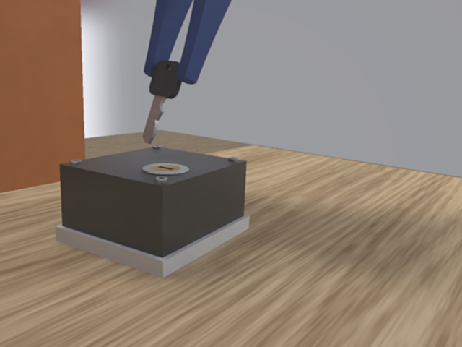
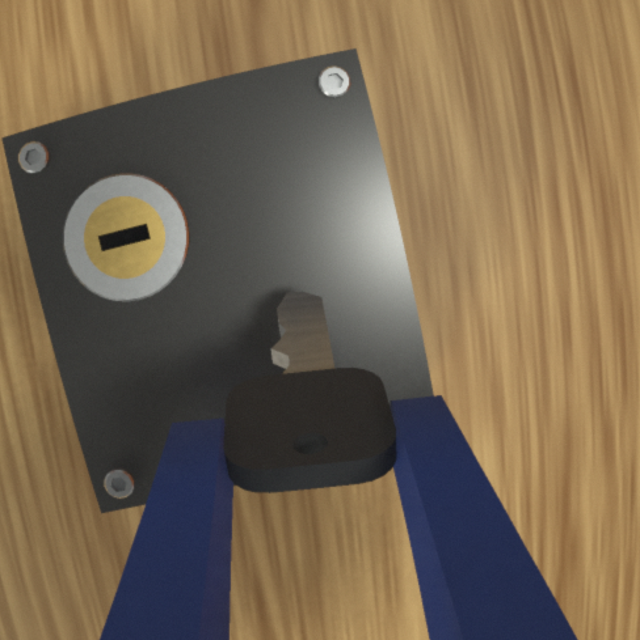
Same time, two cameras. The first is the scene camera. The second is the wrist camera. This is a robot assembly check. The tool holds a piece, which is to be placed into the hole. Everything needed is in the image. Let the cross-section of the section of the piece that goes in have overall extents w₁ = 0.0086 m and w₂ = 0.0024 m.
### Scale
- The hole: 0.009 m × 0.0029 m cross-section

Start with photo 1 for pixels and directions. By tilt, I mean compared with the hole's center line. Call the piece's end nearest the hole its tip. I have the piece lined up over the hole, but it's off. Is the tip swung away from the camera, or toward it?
Toward the camera.
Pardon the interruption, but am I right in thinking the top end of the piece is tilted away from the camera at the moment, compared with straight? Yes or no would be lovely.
Yes
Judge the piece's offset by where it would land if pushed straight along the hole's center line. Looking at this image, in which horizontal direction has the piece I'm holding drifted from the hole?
To the left.
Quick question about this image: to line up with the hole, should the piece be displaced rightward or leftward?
It should be displaced rightward.
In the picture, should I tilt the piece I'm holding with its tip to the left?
No
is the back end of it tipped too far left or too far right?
right
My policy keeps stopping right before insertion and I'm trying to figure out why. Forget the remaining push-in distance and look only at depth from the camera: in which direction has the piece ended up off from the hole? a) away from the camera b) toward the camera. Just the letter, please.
a
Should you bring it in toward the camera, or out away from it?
In toward the camera
